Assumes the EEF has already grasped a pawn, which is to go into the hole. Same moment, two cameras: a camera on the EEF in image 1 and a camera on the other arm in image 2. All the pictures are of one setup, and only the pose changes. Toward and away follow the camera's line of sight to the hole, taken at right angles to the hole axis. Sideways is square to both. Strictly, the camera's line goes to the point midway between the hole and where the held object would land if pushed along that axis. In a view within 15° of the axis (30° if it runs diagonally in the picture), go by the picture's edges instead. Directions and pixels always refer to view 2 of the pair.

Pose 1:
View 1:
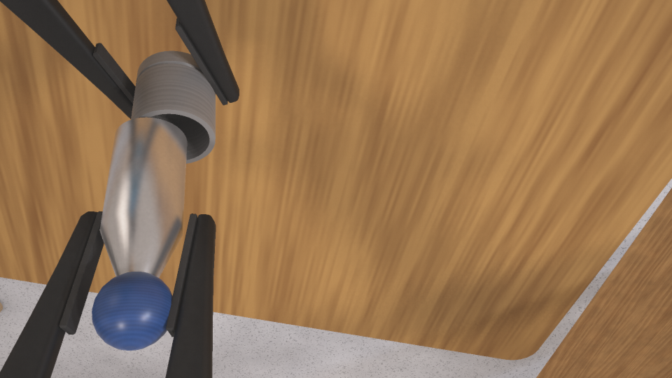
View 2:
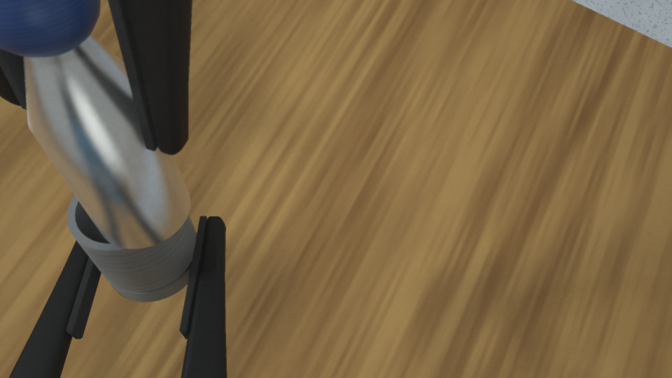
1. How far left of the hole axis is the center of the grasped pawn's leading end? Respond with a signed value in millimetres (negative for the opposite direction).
-3.0

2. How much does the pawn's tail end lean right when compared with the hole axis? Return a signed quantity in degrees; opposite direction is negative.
0

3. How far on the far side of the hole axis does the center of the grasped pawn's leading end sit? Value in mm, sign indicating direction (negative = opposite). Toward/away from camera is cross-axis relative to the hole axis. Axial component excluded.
-4.7
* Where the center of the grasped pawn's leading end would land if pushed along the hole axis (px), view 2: (145, 212)
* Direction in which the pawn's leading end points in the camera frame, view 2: [0.01, 0.61, 0.79]

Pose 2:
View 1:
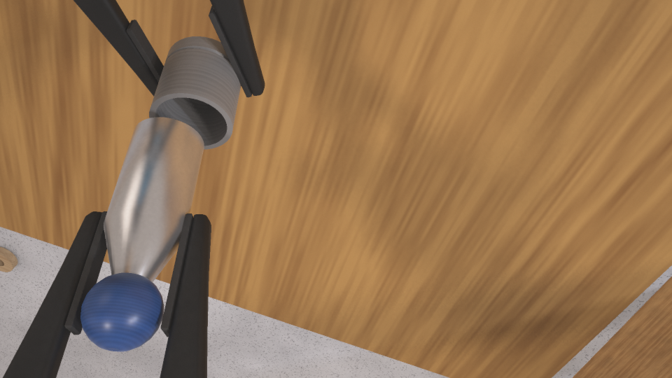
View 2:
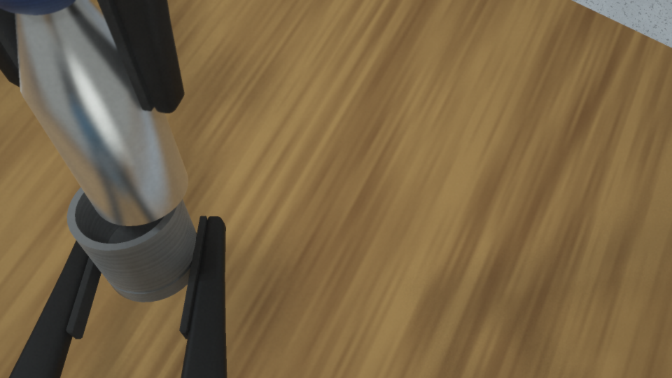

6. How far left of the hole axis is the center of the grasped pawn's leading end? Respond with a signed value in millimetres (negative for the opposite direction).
-4.4

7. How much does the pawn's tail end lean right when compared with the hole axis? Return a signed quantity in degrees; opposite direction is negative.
0

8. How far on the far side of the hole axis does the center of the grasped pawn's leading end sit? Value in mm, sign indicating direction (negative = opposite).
-3.0
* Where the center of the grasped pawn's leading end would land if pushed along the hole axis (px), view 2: (149, 203)
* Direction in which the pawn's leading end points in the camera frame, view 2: [0.01, 0.62, 0.78]

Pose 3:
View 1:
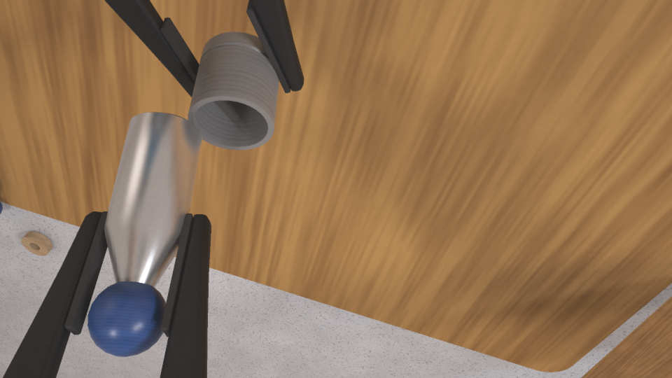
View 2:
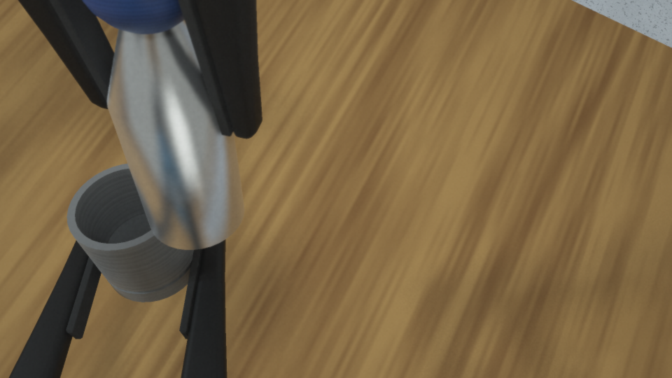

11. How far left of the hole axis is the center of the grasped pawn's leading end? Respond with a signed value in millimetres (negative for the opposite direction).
-12.0

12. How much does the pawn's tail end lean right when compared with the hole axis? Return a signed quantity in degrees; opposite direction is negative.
5

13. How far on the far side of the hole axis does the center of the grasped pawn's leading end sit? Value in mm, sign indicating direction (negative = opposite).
-11.9
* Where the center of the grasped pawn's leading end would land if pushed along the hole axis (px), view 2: (199, 219)
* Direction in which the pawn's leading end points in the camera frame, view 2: [-0.04, 0.70, 0.72]
